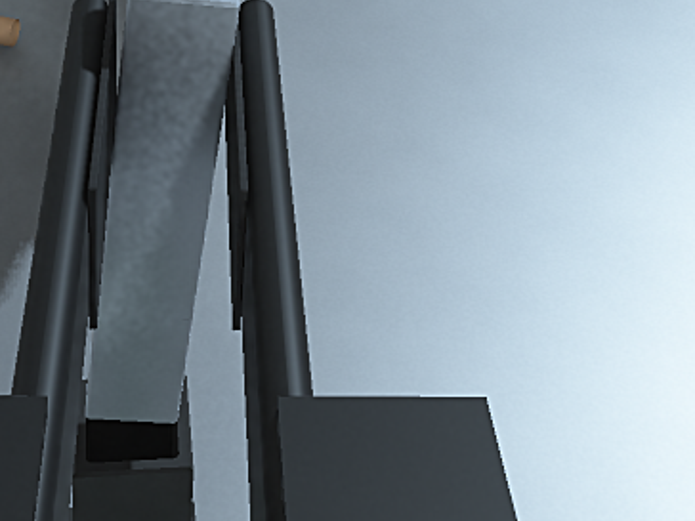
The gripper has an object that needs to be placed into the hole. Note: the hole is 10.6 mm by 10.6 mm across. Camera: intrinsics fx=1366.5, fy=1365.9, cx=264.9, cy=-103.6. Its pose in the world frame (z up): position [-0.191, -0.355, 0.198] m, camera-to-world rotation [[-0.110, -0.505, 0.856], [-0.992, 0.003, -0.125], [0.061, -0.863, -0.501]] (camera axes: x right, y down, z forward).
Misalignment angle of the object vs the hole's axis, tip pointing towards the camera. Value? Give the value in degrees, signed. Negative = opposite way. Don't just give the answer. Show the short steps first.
If it were straight, the object would be seen about 40° from end-on
It's seen about 42° from end-on
Its rear end leans 42 - 40 = 2° further from the camera, so its tip points nearer to the camera
Final answer: 2

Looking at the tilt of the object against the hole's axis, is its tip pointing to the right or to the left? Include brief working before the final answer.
Tip at (132, 386)
50 mm back along its center line: (178, 26)
If it were straight, that would be at (138, 34)
The difference has a component of 39.5 px to the right
At about 10.26 px/mm, that's 39.5 / 10.26 = 3.8 mm
Its rear end leans asin(3.8 / 50) = 4° that way, so its tip points to the left
Final answer: left

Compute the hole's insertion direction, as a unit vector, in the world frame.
[0.00, 0.00, -1.00]

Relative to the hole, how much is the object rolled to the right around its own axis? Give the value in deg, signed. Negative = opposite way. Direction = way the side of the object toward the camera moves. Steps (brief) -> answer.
Across its tip, its midline runs from (87, 383) to (177, 389)
Matched to the hole, that would run from (87, 386) to (177, 386)
So it's rolled about 4° to the left
Final answer: -4

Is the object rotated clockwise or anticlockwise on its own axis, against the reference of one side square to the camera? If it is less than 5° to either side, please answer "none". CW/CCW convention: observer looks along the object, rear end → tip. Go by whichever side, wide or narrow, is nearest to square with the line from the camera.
none

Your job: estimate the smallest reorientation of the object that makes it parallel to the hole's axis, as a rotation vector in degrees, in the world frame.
[-4, -2, 0]

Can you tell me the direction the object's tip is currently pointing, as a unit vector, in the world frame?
[-0.03, 0.08, -1.00]

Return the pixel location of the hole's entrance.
(131, 421)

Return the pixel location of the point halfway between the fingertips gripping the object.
(172, 53)

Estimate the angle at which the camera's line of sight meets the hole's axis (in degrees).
39

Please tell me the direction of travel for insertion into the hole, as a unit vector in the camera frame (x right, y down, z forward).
[-0.06, 0.86, 0.50]

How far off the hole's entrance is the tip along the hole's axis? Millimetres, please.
6.1 mm

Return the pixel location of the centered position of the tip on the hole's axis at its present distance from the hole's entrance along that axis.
(132, 386)

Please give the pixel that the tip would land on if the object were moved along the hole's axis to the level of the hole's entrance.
(132, 421)
